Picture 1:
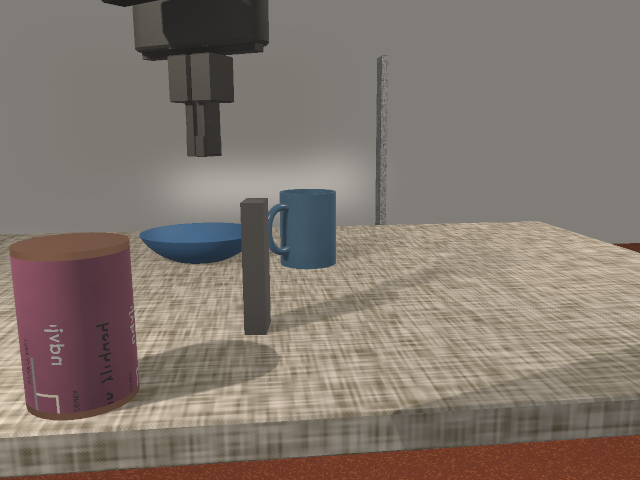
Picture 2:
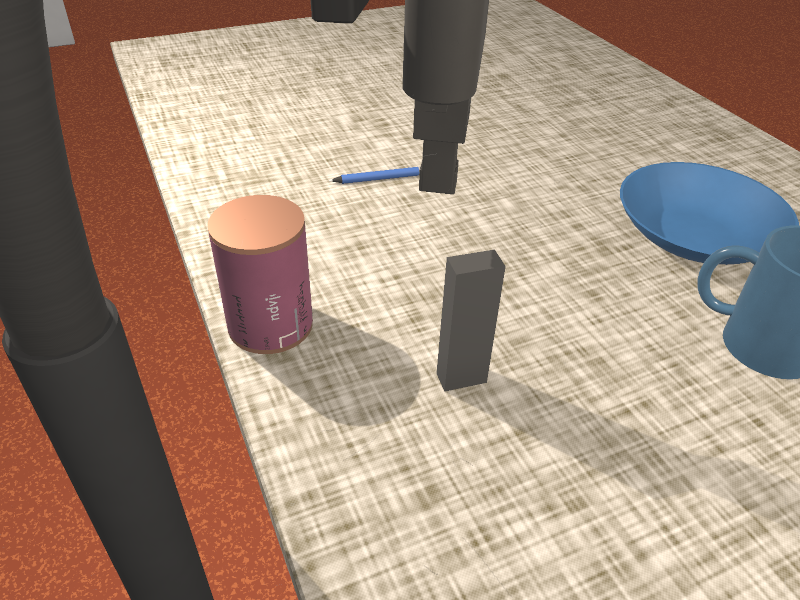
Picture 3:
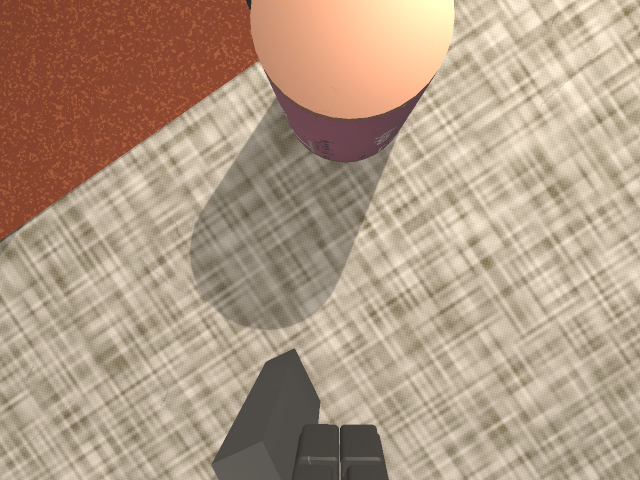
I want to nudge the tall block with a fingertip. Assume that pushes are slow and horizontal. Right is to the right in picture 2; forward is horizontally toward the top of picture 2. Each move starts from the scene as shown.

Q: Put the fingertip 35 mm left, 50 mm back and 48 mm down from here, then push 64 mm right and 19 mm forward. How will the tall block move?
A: It starts to tip over.

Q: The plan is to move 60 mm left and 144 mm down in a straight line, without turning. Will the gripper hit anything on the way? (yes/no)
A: no
